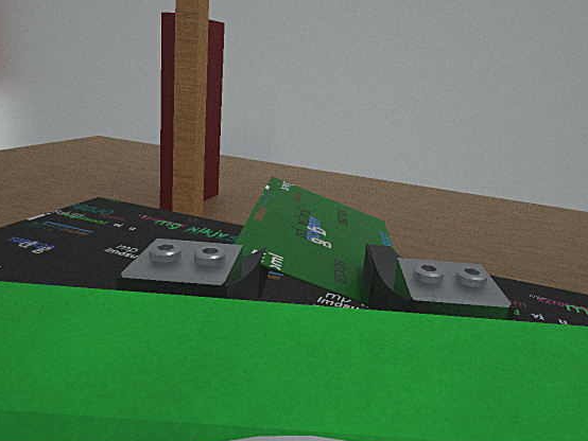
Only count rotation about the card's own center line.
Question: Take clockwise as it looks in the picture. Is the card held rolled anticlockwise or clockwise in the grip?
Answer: Clockwise
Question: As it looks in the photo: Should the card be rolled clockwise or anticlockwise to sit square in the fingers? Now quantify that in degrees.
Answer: Anticlockwise, 17.4°
